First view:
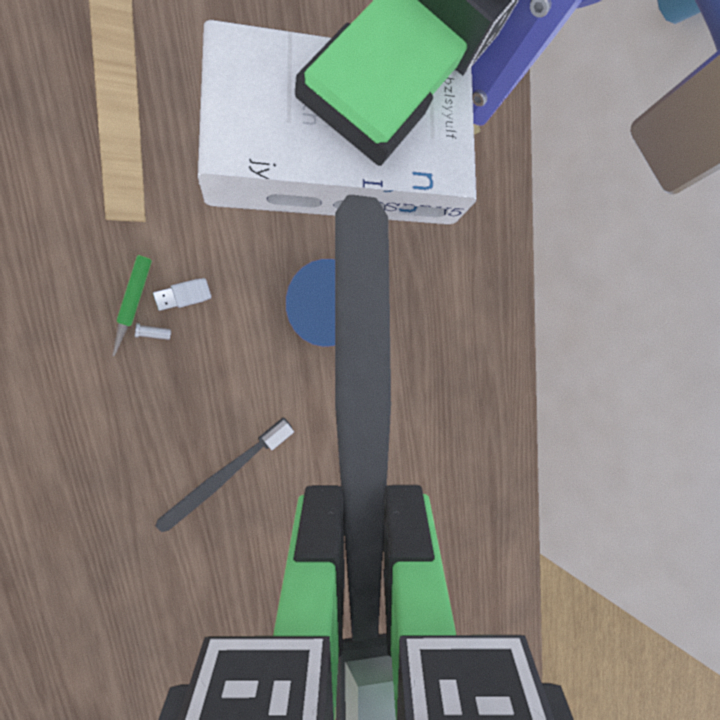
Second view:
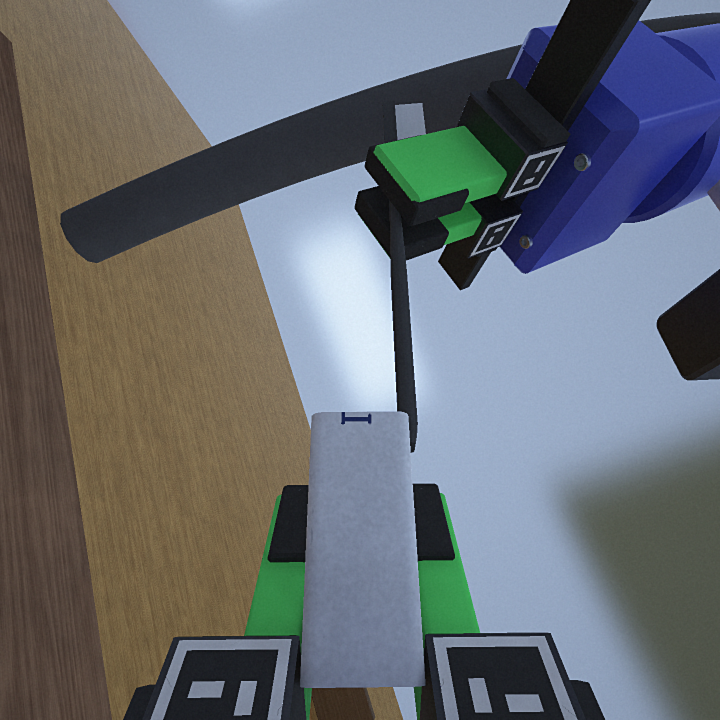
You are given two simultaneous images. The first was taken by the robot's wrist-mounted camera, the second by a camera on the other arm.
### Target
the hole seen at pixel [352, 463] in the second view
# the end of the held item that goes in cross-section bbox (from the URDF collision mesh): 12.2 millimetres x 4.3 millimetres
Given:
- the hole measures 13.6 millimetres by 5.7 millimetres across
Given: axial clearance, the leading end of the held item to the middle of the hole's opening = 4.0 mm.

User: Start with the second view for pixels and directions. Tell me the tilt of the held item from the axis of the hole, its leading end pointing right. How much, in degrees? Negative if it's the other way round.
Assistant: -0.2

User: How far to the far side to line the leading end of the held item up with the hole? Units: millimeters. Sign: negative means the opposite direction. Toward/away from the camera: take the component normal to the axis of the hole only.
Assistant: -2.6

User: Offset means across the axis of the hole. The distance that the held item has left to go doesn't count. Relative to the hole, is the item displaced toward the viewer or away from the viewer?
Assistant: Away from the viewer

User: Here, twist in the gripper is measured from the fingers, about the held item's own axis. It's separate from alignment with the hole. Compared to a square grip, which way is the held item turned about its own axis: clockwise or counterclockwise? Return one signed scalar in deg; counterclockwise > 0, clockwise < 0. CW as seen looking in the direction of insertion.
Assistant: -15.9

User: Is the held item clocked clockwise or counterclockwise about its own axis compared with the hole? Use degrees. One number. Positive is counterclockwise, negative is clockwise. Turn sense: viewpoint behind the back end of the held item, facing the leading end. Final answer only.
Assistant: -4.5
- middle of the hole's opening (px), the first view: (360, 206)
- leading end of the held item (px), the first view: (361, 198)
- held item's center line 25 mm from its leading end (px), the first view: (362, 307)
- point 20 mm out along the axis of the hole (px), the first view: (360, 283)
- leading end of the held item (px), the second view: (408, 447)
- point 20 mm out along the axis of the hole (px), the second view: (352, 379)
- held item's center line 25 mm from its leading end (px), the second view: (403, 349)
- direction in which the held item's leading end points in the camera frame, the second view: [0.01, 0.87, -0.49]
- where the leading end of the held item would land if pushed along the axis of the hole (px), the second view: (409, 465)
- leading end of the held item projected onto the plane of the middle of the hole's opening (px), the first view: (361, 181)

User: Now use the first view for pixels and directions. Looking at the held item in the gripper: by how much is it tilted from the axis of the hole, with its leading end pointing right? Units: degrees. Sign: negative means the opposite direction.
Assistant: 0.0
